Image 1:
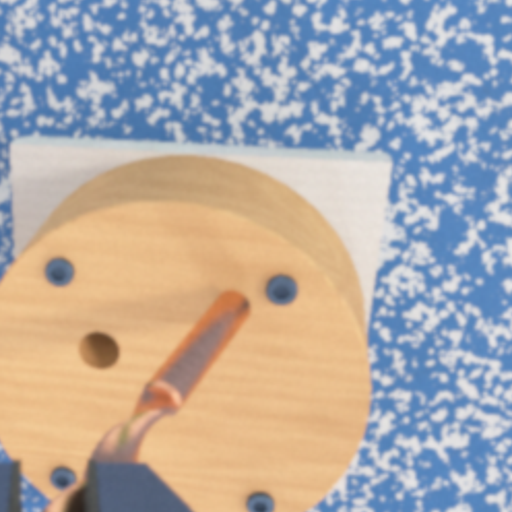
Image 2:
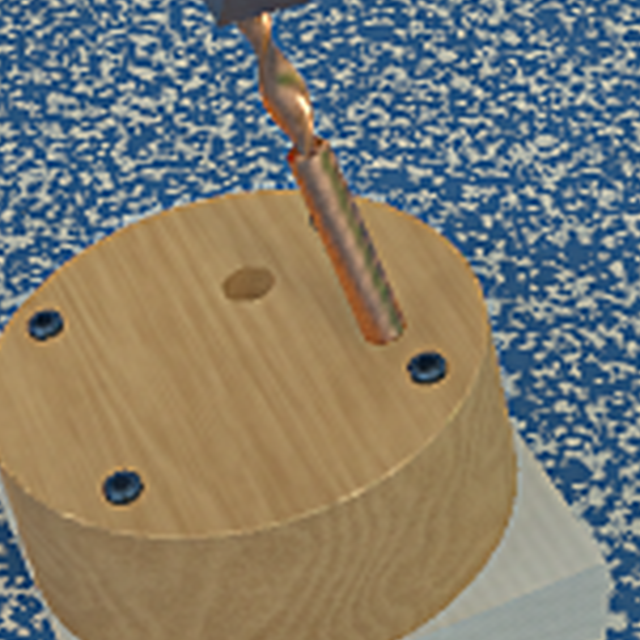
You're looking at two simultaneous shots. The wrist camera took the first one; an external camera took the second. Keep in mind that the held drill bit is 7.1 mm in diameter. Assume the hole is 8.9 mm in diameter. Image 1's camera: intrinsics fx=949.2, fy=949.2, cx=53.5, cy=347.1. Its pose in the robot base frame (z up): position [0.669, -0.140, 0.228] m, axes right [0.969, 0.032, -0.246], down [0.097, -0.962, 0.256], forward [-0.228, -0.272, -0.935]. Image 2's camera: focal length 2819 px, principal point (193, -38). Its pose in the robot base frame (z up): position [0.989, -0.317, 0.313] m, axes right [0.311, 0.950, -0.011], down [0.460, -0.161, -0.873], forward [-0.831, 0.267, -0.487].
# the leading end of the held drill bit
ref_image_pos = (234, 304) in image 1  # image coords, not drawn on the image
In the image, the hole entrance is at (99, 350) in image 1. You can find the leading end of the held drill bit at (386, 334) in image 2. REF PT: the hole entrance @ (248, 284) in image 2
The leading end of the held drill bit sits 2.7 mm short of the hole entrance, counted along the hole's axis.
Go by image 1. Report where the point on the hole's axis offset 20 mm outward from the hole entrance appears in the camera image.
(77, 398)
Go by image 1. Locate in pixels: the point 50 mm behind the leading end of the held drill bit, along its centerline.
(117, 454)
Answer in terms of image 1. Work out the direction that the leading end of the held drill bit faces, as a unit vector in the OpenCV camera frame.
[0.50, -0.49, 0.71]
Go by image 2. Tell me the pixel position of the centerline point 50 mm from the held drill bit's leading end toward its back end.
(268, 58)
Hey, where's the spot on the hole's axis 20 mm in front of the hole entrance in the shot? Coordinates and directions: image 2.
(224, 189)
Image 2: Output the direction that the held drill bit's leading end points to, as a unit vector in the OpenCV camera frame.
[0.38, 0.88, 0.30]
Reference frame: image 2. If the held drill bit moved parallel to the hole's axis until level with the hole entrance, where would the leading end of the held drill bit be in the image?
(389, 347)
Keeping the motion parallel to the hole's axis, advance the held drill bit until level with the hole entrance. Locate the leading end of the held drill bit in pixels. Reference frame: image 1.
(236, 299)
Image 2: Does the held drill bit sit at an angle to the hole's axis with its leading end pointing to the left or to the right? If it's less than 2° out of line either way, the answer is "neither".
right
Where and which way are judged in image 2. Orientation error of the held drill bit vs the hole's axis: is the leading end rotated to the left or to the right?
right
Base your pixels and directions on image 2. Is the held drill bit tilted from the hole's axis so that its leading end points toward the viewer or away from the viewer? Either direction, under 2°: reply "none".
toward
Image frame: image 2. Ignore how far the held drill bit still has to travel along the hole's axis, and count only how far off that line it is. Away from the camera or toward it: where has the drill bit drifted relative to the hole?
Toward it
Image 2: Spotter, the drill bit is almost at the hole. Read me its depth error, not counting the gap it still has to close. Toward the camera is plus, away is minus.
+23.6 mm
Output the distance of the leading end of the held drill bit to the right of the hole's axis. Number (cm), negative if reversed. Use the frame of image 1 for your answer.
2.26
